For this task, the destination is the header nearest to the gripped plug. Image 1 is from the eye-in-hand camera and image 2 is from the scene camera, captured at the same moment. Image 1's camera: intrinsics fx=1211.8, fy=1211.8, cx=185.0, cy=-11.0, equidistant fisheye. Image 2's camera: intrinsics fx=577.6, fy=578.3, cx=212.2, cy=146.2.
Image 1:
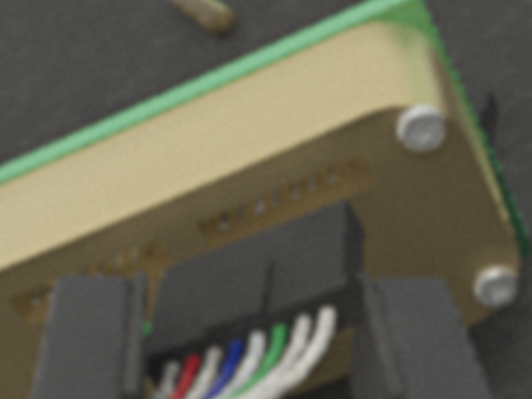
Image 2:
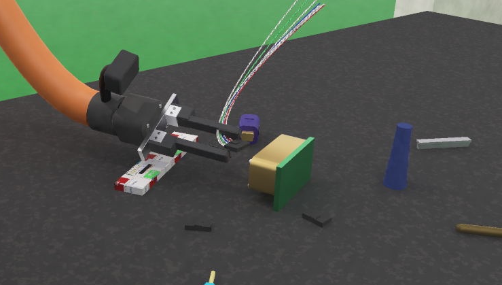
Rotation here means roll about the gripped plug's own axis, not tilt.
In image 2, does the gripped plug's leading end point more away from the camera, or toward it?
Toward

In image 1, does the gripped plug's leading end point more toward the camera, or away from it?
Away

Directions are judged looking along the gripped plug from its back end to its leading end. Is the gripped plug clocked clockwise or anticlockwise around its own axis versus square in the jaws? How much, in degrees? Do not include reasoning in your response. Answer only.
32° anticlockwise
